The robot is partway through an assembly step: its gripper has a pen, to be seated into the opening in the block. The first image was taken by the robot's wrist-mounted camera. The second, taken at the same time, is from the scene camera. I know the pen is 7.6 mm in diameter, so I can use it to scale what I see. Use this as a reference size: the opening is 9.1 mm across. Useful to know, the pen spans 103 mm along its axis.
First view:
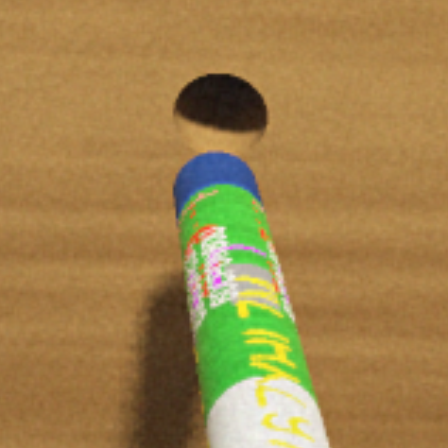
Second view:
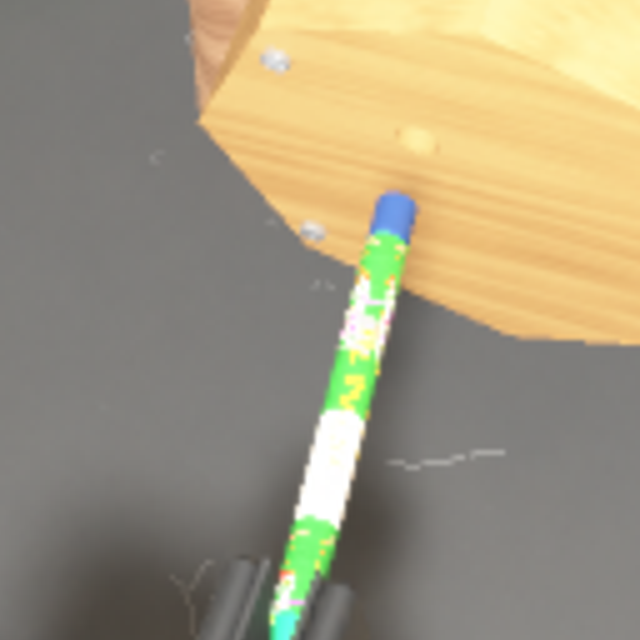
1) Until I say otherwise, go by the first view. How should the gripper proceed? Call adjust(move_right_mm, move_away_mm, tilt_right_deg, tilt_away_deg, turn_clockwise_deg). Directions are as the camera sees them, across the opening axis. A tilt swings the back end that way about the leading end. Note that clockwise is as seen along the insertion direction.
adjust(-0.4, -0.9, -6, 11, 0)
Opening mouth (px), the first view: (220, 116)
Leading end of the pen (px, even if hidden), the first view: (214, 188)
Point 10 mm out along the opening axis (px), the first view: (213, 164)
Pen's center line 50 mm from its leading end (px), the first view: (264, 431)
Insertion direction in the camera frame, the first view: [0.00, -0.53, 0.85]
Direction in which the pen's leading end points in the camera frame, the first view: [-0.14, -0.37, 0.92]
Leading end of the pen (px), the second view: (398, 201)
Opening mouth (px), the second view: (417, 140)
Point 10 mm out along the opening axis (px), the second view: (400, 186)
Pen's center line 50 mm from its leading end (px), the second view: (341, 424)
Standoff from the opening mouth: 12.6 mm
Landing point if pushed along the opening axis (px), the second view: (419, 143)
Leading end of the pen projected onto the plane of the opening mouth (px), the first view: (223, 125)
